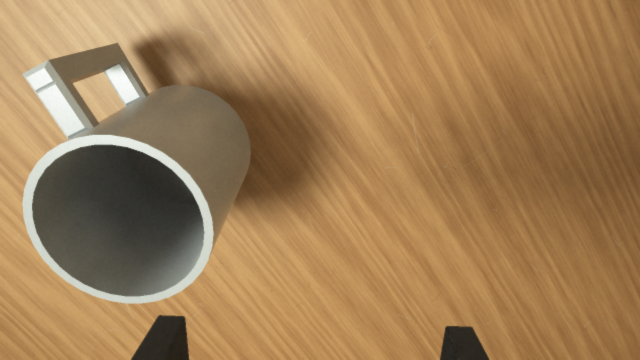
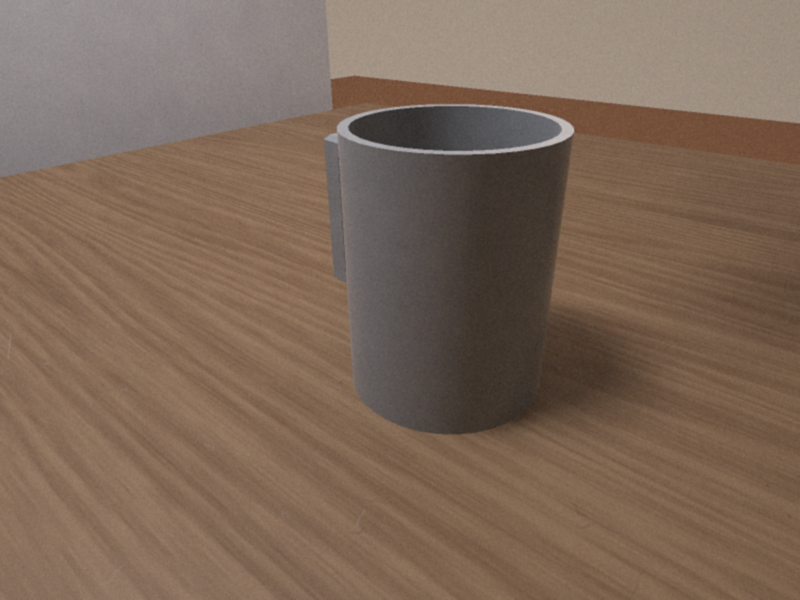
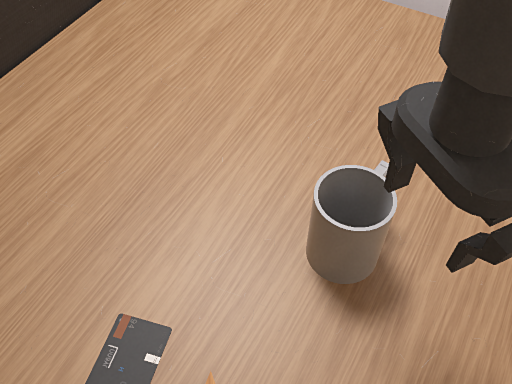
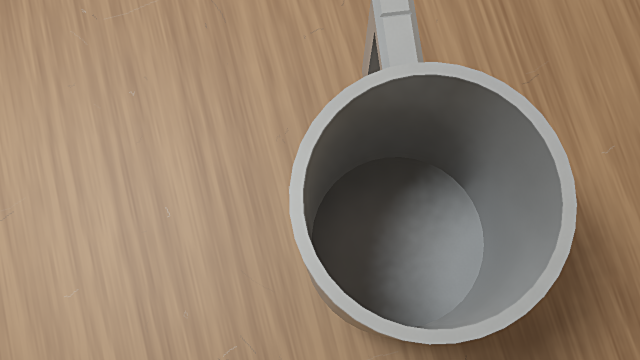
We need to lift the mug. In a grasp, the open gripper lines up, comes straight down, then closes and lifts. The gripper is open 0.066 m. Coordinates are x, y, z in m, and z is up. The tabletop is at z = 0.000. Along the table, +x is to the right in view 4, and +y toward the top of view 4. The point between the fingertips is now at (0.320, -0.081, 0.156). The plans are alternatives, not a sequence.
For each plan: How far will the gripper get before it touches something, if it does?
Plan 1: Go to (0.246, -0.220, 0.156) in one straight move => All the way
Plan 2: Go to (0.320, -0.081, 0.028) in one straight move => About 0.069 m
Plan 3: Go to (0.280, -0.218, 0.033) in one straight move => All the way
